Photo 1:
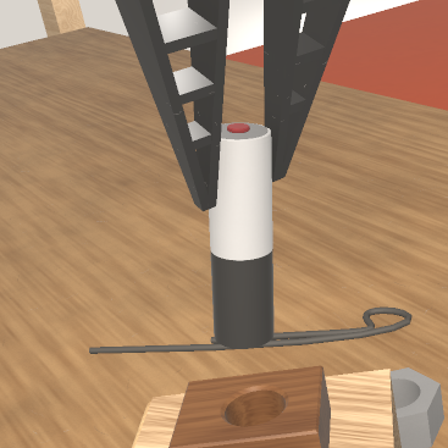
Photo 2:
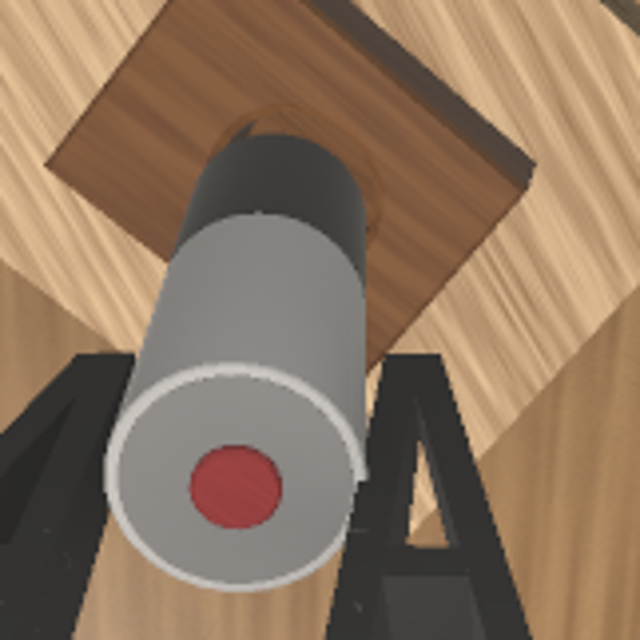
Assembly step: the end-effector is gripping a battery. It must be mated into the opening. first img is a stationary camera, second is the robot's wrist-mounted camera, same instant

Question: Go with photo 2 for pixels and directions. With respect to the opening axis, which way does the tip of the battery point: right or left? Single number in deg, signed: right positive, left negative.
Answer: -8.4

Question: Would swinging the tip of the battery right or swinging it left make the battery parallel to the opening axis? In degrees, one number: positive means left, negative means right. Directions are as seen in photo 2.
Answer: -8.4

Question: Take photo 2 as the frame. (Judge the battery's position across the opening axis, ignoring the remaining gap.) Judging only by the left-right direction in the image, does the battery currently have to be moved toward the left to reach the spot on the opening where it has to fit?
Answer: Yes

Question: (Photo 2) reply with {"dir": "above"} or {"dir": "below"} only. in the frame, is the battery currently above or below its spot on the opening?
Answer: {"dir": "above"}

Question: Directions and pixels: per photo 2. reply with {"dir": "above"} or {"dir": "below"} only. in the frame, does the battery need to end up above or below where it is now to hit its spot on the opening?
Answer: {"dir": "below"}

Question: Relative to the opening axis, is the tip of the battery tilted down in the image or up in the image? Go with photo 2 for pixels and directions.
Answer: up

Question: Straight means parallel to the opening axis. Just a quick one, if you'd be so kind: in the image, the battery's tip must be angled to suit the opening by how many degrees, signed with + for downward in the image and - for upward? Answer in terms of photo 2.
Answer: +4.5°
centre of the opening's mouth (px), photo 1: [254, 405]
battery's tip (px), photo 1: [244, 335]
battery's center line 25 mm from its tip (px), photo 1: [242, 260]
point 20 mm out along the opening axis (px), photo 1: [242, 350]
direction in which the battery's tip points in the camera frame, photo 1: [-0.03, 0.93, 0.37]
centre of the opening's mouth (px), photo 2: [293, 194]
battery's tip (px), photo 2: [279, 217]
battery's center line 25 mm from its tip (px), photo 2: [266, 295]
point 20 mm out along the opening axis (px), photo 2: [258, 232]
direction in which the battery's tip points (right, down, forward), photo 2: [-0.15, -0.44, 0.89]
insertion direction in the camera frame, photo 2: [0.00, -0.37, 0.93]
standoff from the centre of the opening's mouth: 23 mm
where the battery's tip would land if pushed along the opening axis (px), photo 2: [318, 175]
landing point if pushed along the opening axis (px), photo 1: [258, 397]

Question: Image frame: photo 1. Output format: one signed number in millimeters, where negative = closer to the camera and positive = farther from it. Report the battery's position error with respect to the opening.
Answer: 3

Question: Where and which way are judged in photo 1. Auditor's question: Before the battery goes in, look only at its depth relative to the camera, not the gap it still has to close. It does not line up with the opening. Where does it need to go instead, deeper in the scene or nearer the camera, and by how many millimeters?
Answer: Nearer the camera, 3 mm
